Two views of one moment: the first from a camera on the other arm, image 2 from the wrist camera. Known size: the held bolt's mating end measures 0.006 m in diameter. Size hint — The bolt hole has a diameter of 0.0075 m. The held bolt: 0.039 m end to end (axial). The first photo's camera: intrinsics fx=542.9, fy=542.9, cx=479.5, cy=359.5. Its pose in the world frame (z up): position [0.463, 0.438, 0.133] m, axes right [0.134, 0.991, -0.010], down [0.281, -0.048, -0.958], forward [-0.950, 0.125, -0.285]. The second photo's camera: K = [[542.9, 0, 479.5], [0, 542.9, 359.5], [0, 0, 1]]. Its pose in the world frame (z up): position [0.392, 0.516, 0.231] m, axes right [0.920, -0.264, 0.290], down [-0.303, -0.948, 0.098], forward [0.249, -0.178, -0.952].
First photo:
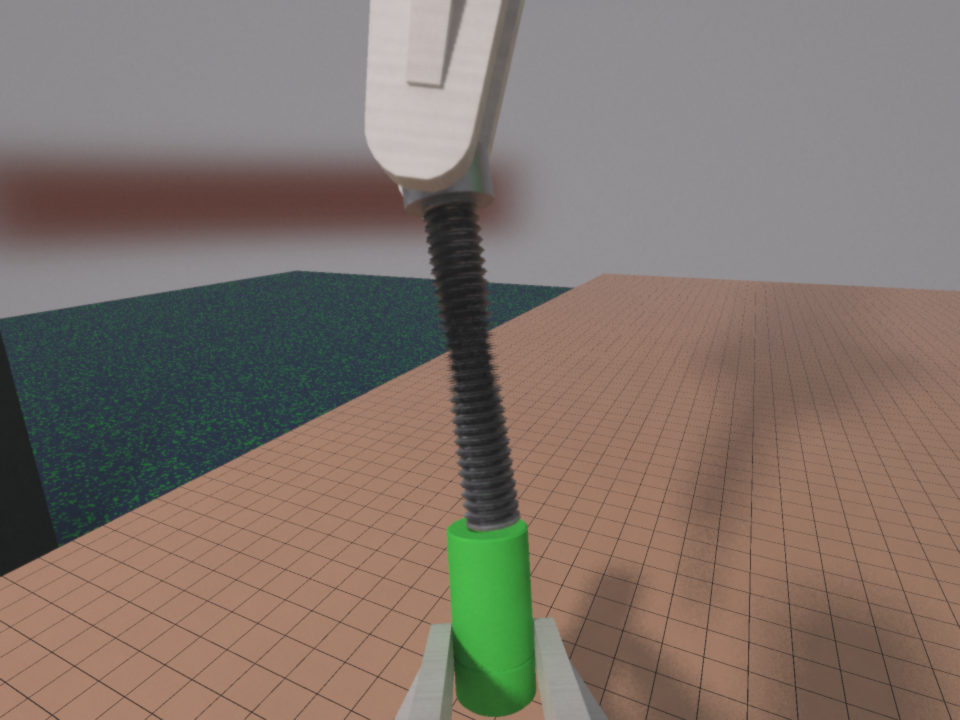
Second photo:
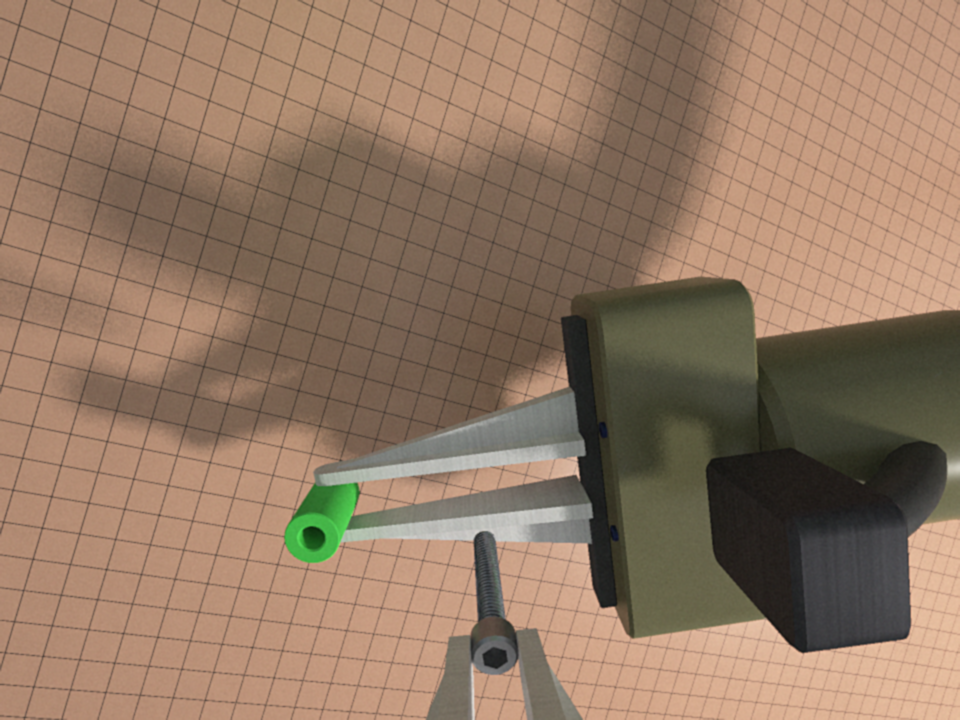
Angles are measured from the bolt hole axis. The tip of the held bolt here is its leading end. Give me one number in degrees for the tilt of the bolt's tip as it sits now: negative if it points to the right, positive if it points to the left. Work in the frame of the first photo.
-5°
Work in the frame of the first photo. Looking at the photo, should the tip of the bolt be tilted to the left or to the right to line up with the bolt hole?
To the left.
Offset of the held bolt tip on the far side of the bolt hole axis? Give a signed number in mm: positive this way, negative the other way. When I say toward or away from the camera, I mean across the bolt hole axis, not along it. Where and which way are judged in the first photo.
-50.3
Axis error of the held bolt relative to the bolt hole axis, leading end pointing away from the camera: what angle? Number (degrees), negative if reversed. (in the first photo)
0
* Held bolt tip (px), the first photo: x=493, y=522
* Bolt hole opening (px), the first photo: x=487, y=526
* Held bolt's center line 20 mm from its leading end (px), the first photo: x=467, y=332
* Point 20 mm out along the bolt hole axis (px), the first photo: x=481, y=425
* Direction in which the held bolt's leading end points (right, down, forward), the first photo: [0.14, 0.99, 0.02]
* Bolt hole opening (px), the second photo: x=311, y=538
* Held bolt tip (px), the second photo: x=484, y=540
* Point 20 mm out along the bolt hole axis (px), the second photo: x=290, y=578
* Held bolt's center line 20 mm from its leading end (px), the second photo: x=489, y=591
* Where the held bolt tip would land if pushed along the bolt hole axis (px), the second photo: x=481, y=510
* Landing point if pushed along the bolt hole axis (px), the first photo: x=502, y=682
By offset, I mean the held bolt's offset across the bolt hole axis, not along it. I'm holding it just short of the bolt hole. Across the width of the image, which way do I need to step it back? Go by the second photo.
To the left.
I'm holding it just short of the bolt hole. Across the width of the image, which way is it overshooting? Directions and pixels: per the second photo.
To the right.
